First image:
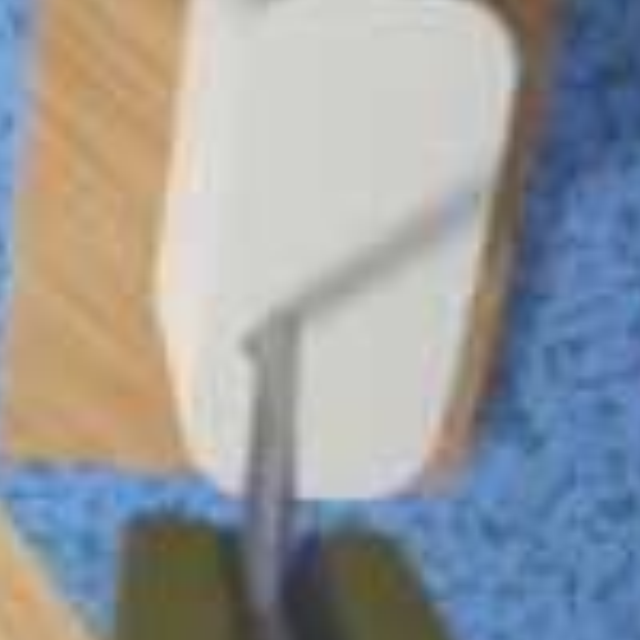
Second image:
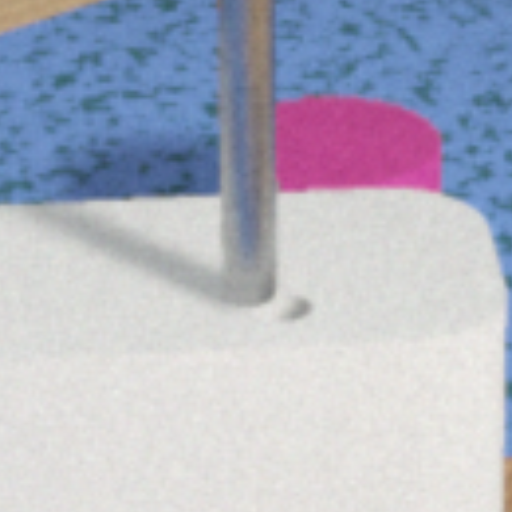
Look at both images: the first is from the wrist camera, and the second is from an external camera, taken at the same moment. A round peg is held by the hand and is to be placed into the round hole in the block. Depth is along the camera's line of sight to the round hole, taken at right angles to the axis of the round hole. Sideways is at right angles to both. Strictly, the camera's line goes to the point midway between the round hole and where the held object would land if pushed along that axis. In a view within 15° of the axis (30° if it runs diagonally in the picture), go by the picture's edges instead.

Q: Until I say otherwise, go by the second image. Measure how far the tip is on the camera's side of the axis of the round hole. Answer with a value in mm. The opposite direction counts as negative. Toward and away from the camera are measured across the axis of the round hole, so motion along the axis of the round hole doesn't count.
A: -1
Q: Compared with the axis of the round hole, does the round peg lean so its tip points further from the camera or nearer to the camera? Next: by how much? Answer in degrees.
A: Further, 11°
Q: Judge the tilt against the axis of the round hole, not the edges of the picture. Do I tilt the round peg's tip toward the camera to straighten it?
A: Yes.
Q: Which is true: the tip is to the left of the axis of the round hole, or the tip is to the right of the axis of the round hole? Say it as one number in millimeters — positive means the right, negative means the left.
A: -3
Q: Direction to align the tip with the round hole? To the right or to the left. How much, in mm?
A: Right, 3 mm
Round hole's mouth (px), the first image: [265, 345]
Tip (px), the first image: [279, 329]
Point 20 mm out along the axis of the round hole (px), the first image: [292, 421]
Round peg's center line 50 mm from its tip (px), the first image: [266, 535]
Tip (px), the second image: [249, 290]
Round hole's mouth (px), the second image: [282, 307]
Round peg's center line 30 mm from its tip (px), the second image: [246, 42]
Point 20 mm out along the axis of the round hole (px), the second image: [282, 124]
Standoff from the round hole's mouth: 2 mm
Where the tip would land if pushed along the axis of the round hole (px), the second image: [250, 304]
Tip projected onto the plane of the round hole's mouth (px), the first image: [277, 323]
